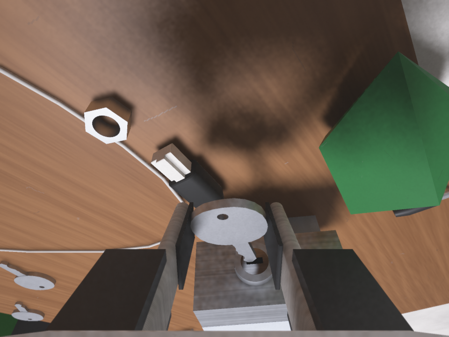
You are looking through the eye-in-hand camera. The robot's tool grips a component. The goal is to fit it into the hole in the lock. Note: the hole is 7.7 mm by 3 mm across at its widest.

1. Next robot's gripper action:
Swing the component's tail end 11° right and 4° away from the camera, pivoting on its leading end. Roll it 2° counterclockwise, as seen from its tail end. Move the component 2.1 mm right and 0.6 mm towards the camera. Then guide it straight in.
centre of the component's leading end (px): (250, 259)
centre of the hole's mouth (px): (254, 260)
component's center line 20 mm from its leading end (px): (239, 241)
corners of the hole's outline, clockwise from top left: (246, 258), (262, 257), (263, 263), (246, 264)
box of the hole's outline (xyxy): [246, 257, 263, 264]
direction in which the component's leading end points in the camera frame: [0.28, 0.62, 0.73]
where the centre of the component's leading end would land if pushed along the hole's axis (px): (250, 259)
